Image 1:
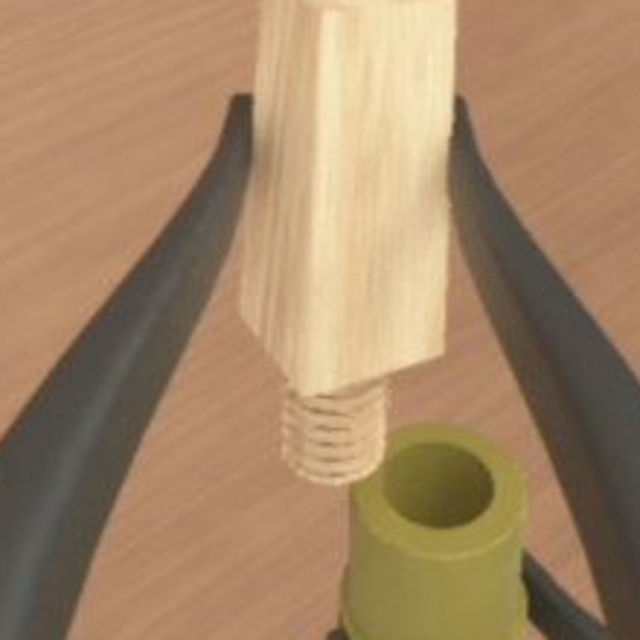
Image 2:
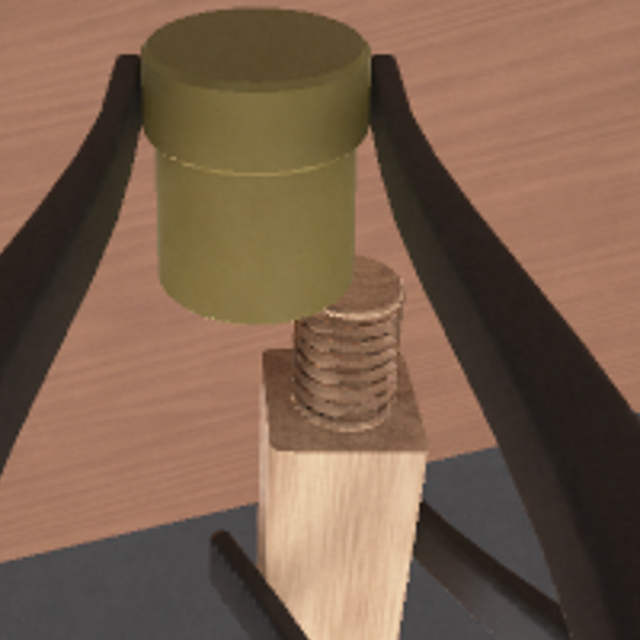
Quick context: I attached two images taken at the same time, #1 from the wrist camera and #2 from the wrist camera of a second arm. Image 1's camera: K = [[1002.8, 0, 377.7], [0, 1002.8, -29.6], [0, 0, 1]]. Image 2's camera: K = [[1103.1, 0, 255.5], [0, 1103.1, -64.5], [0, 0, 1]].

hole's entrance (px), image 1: (437, 483)
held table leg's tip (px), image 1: (333, 448)
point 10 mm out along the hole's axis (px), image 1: (440, 428)
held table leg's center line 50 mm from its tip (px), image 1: (349, 137)
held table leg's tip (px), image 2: (351, 281)
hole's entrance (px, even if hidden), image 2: (255, 269)
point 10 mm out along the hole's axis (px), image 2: (255, 333)
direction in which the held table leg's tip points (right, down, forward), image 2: [0.05, -0.96, -0.27]
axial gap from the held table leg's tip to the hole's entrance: 6.9 mm
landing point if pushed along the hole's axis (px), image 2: (352, 239)
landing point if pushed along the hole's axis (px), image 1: (332, 485)
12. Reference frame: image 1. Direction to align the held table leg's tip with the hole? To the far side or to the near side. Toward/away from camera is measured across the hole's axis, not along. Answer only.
far side
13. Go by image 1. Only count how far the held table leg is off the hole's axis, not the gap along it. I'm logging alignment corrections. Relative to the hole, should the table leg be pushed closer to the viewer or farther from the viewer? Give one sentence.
It should be pushed farther from the viewer.
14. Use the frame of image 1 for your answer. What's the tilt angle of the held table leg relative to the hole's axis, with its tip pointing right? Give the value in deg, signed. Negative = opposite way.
-2
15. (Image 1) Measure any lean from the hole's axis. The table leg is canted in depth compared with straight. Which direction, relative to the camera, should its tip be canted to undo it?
Away from the camera
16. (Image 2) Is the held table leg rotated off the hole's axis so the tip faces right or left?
right
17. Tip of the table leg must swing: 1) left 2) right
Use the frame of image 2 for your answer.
1
